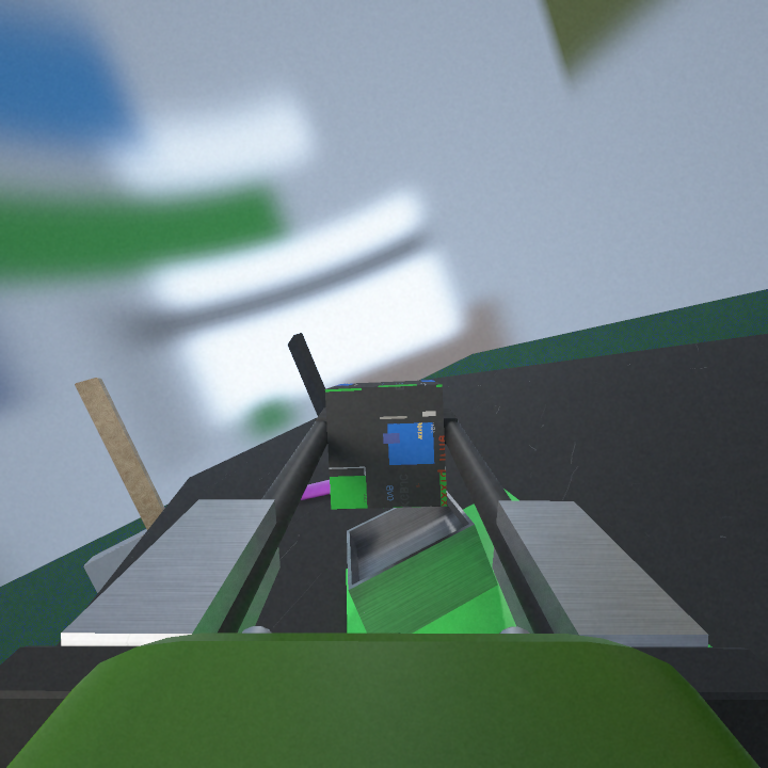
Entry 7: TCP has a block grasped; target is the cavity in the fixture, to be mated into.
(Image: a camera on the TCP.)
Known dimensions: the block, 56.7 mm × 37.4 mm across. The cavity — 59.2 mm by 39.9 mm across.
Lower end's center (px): (389, 490)
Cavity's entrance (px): (403, 527)
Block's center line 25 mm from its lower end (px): (387, 446)
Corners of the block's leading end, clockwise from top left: (345, 478), (436, 475), (447, 506), (331, 509)
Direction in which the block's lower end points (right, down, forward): [0.05, 1.00, 0.02]
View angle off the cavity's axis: 57.0 degrees
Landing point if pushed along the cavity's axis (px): (400, 517)
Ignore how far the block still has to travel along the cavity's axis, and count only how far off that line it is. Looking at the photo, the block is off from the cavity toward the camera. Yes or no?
No
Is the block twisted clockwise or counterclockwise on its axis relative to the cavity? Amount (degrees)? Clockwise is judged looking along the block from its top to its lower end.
11.2 degrees clockwise
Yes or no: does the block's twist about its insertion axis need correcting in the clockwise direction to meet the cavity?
No
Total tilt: 19.3 degrees
